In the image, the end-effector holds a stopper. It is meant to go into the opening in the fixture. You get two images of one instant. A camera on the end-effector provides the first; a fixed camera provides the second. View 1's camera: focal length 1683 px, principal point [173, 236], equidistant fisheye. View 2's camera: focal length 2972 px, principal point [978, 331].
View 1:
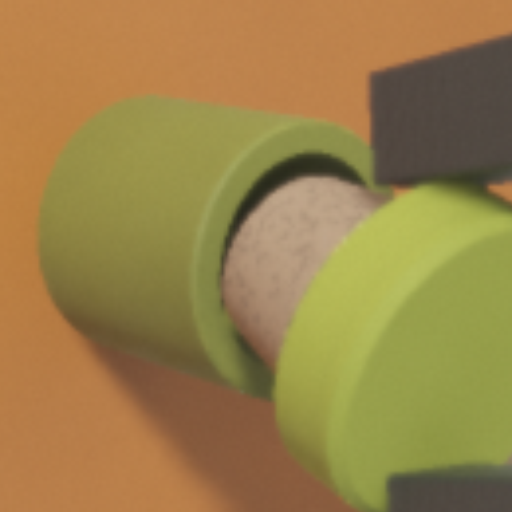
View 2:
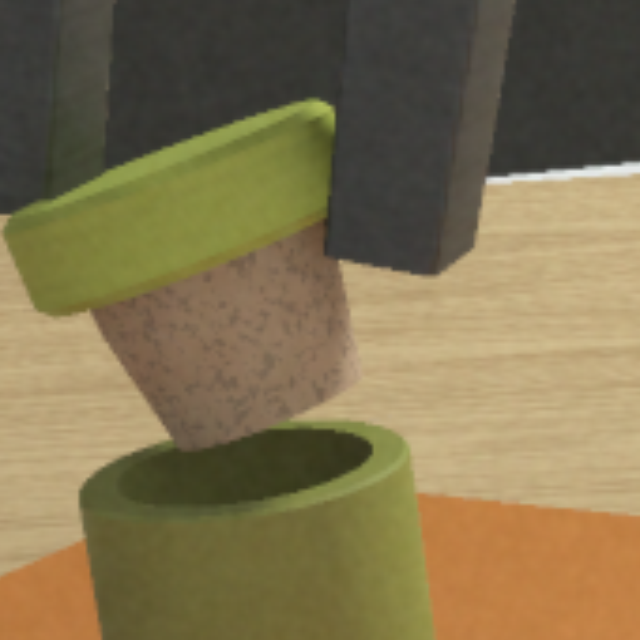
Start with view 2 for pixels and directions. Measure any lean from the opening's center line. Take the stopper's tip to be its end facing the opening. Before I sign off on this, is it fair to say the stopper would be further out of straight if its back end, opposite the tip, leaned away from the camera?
Yes

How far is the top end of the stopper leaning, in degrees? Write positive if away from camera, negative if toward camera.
+7°

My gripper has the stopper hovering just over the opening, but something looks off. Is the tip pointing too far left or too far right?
Too far right.

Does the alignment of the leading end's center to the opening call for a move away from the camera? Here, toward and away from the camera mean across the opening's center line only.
No

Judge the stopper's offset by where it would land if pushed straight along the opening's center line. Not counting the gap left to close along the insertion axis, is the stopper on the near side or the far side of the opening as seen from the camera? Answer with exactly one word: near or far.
far

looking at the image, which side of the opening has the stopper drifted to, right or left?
right

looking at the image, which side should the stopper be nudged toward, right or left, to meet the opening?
left
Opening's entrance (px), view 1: [304, 262]
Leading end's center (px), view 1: [294, 258]
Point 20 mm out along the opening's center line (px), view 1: [459, 300]
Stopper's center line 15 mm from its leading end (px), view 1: [402, 331]
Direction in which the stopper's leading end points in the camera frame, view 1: [-0.58, -0.42, 0.70]
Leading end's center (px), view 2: [271, 411]
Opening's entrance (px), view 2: [245, 466]
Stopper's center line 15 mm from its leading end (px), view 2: [203, 249]
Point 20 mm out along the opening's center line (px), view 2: [211, 237]
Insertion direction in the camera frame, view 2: [0.08, 0.96, 0.26]
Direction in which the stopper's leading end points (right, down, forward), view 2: [0.34, 0.92, 0.20]
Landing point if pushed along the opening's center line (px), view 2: [277, 448]
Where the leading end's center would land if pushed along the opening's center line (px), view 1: [269, 252]
